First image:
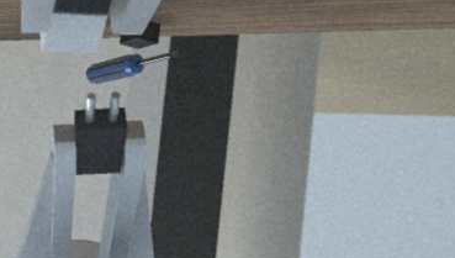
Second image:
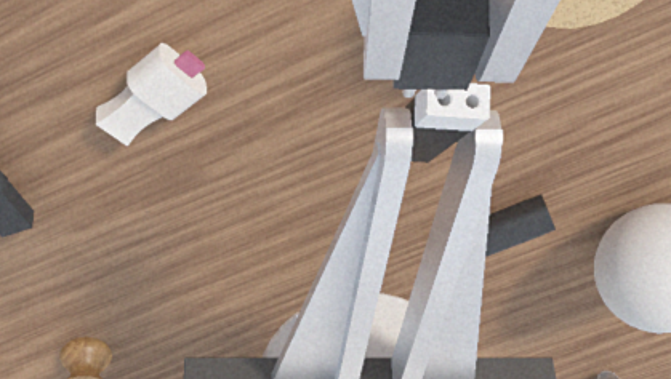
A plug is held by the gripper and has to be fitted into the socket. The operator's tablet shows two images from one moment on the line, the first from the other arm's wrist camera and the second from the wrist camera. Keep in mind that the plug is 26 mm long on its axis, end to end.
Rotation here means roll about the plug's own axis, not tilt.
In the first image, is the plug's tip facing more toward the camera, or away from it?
Toward
